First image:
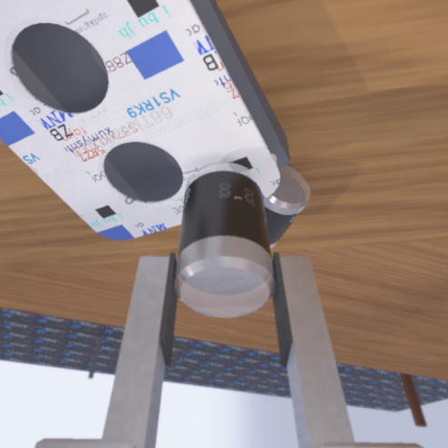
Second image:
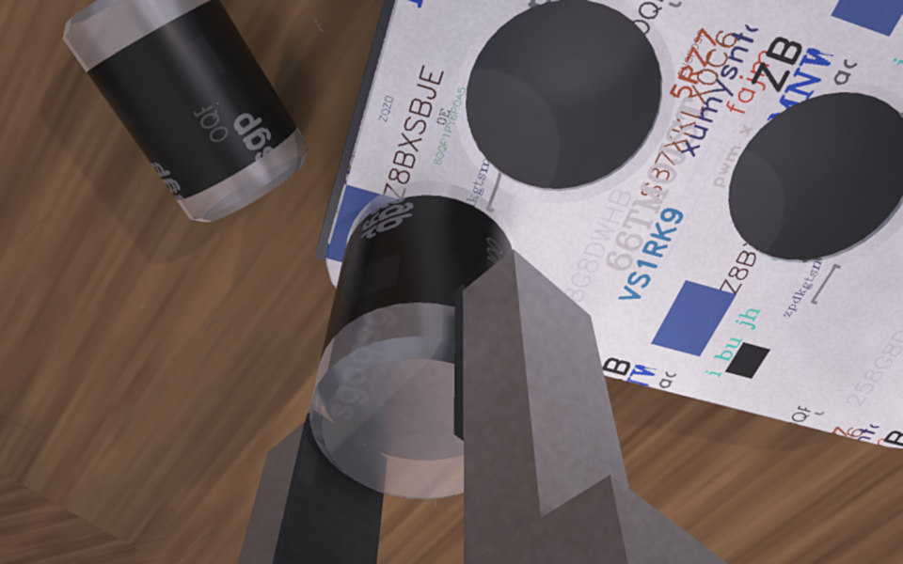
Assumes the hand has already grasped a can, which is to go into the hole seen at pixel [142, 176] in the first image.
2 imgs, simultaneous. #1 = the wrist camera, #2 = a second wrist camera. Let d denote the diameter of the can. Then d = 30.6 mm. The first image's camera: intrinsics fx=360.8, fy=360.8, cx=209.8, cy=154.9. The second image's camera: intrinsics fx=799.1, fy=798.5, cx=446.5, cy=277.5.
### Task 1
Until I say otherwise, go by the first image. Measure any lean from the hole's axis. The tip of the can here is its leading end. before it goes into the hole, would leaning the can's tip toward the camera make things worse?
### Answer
no

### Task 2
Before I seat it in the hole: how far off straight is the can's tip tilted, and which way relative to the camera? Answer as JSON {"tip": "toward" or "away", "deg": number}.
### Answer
{"tip": "away", "deg": 2}

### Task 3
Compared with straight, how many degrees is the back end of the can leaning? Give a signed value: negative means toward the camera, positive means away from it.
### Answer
-2°

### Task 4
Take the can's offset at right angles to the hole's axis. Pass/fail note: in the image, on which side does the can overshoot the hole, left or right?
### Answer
Right

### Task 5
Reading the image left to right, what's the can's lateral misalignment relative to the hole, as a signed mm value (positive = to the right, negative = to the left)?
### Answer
+33.8 mm

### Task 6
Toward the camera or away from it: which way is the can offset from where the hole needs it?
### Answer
Toward

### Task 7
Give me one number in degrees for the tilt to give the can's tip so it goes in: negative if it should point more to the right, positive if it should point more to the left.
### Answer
-4°

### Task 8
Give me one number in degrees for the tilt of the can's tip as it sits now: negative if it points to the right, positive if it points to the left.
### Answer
+4°

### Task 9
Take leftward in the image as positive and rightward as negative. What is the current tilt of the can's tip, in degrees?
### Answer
4°
